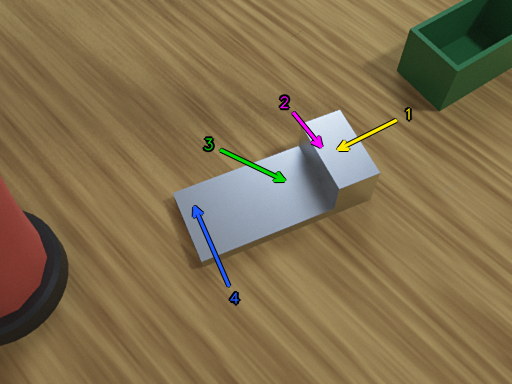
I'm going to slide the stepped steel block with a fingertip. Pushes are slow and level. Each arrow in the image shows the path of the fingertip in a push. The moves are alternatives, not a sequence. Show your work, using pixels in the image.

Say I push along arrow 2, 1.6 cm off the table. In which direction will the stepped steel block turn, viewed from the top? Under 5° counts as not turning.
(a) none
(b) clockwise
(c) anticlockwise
Center of mass: (297, 181)
Path: (293, 113) to (320, 146)
Looking along the push, its line passes 3.0 cm left of the center of mass.
Pushing on the left turns it clockwise.
Answer: b

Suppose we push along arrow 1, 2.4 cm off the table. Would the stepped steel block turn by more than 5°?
Center of mass: (297, 181)
Path: (395, 120) to (339, 148)
Looking along the push, its line passes 0.3 cm right of the center of mass.
That leaves almost no lever to turn it.
Answer: No.
